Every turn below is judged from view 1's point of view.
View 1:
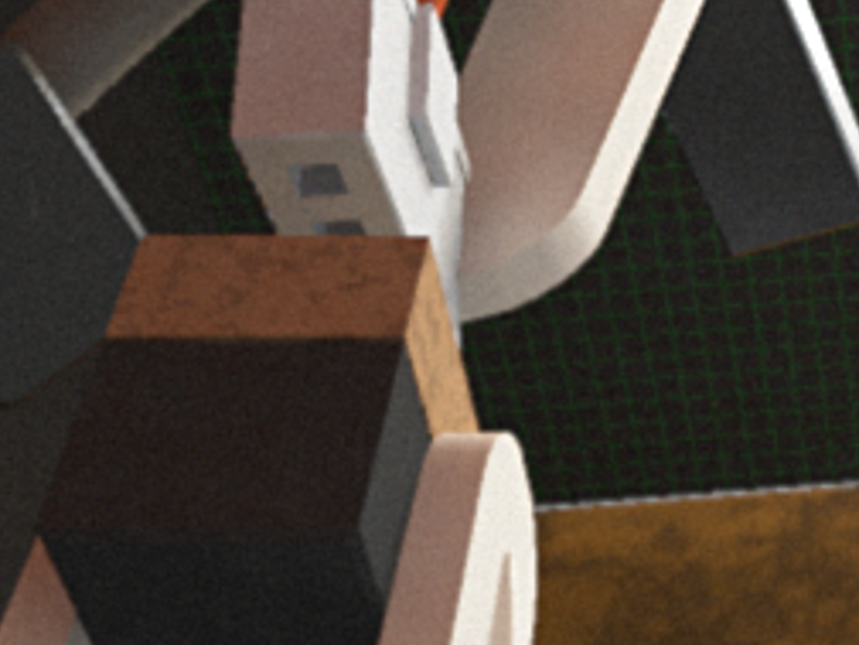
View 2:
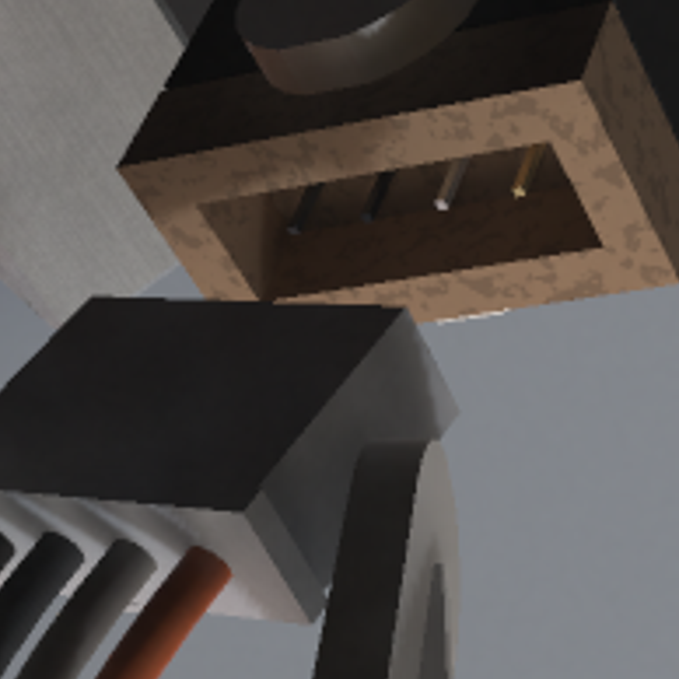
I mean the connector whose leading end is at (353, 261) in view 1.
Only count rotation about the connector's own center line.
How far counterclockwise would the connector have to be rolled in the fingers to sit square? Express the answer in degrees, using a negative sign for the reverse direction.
18.0

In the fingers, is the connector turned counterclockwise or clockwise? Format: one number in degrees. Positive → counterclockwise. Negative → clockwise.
-18.0
